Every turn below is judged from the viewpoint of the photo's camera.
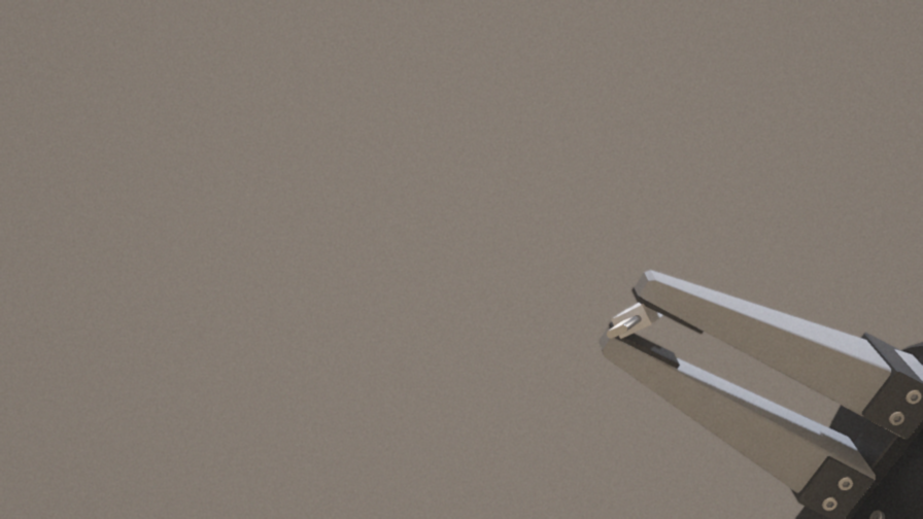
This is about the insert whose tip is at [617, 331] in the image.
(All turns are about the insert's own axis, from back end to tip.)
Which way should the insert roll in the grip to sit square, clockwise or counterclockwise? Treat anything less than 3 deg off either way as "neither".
counterclockwise
